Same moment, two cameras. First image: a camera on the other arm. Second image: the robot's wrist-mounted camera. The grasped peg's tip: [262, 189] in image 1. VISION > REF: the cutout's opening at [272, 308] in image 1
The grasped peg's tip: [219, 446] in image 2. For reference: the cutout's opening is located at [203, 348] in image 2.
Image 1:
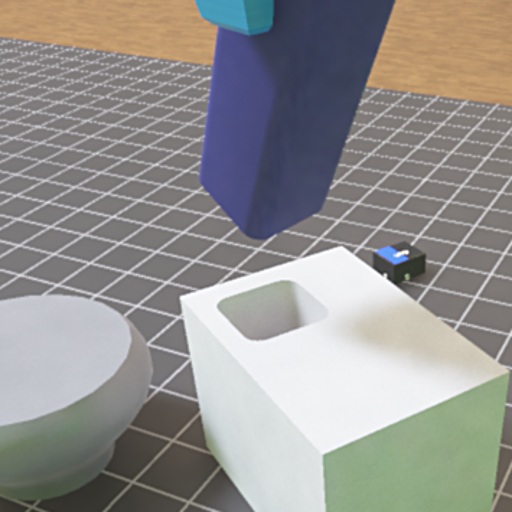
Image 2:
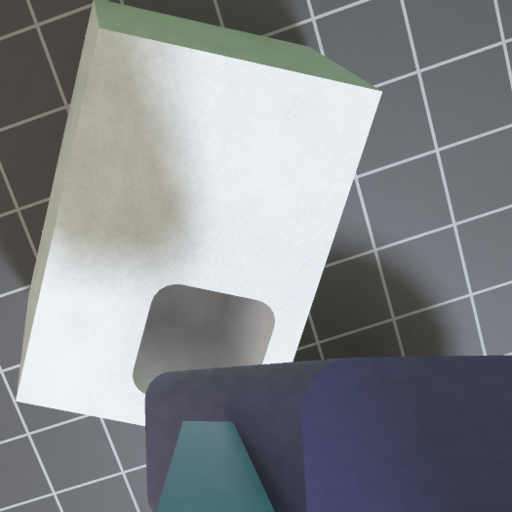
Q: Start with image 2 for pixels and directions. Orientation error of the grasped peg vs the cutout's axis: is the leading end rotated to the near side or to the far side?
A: Far side

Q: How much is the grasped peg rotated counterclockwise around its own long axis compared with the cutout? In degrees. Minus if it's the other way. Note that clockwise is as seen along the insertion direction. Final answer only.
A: 12

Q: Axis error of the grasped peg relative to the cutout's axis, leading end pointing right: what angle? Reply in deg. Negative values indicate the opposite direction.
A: -13
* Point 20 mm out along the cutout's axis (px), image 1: [266, 247]
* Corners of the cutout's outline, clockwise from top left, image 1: [210, 302], [290, 276], [336, 315], [251, 345]
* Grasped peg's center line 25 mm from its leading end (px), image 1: [279, 121]
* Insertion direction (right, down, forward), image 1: [0.01, 0.79, 0.62]
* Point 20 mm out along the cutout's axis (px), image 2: [216, 395]
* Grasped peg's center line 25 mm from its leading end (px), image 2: [261, 457]
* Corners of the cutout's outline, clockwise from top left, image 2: [157, 279], [281, 305], [246, 414], [127, 391]
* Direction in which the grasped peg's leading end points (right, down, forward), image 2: [-0.10, 0.17, 0.98]
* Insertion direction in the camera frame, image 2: [0.00, -0.33, 0.94]
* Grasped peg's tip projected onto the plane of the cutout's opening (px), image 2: [195, 353]
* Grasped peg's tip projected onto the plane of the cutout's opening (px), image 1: [273, 305]
